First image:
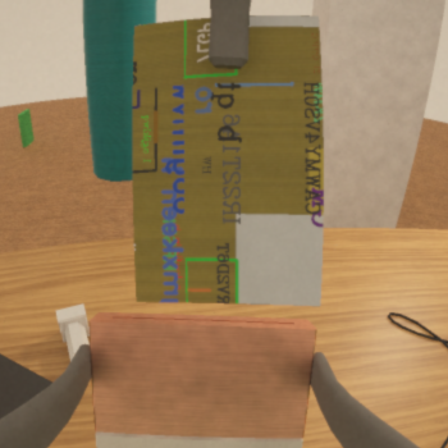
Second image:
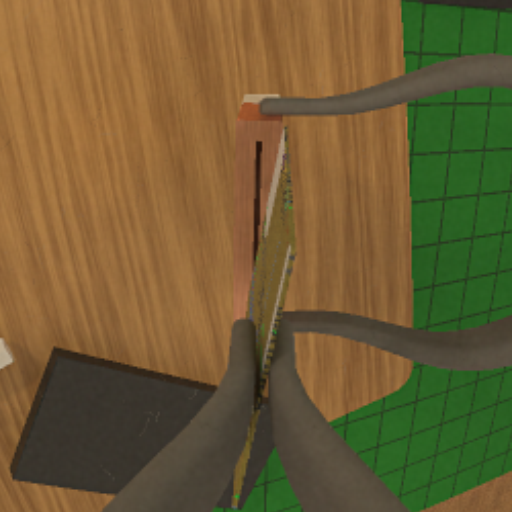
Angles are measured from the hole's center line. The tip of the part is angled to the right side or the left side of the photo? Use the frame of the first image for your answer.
It is angled to the right side.

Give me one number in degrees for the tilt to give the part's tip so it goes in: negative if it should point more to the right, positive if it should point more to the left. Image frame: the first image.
+3°

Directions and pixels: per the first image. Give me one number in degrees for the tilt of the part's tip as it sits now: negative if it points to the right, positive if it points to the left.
-3°

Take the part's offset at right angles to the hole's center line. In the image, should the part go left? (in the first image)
Yes

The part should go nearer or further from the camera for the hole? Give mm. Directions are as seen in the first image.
Further, 2 mm.

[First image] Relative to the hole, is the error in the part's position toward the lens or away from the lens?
Toward the lens
